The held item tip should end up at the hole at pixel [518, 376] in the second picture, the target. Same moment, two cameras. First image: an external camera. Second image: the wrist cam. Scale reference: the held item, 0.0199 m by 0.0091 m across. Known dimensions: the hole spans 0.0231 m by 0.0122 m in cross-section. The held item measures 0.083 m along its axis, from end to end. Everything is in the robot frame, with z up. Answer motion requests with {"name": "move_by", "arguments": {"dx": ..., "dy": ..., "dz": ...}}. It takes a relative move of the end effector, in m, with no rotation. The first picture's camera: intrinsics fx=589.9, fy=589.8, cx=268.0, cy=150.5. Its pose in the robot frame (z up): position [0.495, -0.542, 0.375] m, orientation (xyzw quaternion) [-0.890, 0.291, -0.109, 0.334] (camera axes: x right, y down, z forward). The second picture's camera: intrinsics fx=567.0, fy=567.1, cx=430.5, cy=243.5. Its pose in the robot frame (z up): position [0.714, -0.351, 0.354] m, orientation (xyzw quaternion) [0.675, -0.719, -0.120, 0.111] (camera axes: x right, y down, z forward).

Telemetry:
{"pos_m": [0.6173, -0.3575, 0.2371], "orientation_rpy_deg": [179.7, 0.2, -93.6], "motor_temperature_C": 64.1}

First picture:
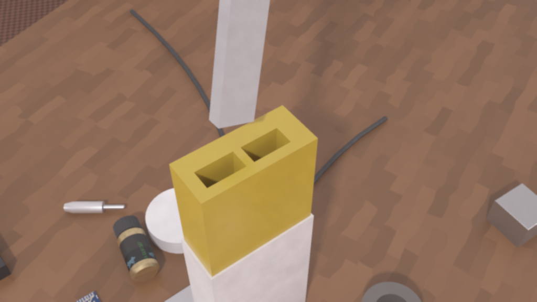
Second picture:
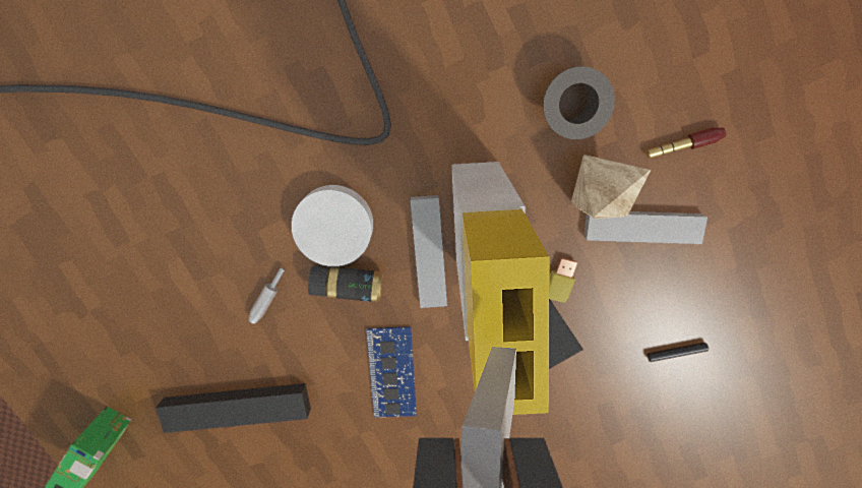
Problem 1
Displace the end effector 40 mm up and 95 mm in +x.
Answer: {"name": "move_by", "arguments": {"dx": 0.0950, "dy": 0.0000, "dz": 0.0400}}
